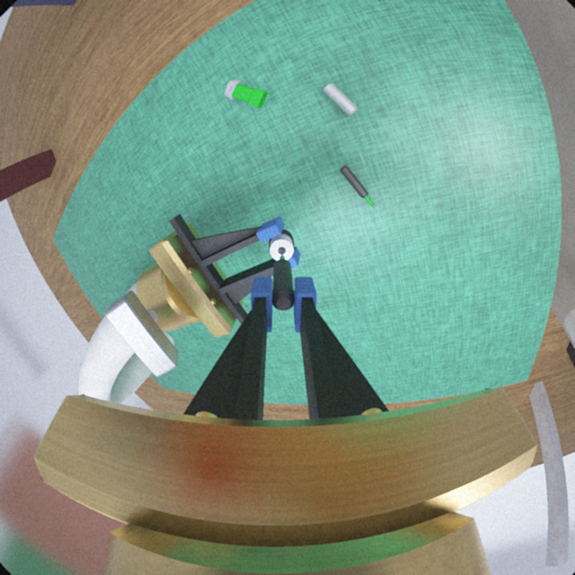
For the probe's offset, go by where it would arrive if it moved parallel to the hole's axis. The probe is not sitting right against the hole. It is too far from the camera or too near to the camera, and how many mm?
Too near to the camera, by 1.2 mm.

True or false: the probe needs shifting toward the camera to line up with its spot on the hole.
False
